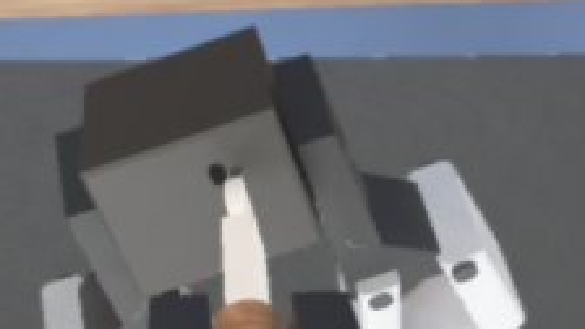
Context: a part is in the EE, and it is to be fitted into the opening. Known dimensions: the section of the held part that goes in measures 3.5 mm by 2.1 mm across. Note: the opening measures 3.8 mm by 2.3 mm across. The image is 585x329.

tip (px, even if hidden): (238, 176)
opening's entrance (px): (218, 175)
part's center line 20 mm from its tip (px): (243, 245)
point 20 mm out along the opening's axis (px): (228, 258)
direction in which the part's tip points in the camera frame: [0.03, -0.30, 0.95]
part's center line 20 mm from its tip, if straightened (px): (250, 261)
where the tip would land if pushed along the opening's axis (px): (236, 166)
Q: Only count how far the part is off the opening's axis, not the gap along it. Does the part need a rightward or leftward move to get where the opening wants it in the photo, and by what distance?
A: Leftward, 3 mm
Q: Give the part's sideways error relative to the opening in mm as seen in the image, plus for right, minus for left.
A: +3 mm
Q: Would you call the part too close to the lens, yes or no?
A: Yes
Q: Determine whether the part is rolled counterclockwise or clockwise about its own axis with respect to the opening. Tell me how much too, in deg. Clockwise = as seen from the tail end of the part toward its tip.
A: Unclear from this view: probably between 18° clockwise and 10° counterclockwise. A closer look or another angle would help.
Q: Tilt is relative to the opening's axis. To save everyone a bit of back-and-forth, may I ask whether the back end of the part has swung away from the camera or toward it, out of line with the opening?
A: Toward
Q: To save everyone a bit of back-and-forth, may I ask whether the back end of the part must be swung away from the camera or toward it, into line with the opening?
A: Away
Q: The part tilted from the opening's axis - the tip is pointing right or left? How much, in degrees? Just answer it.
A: 2° right
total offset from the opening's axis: 0.3 cm
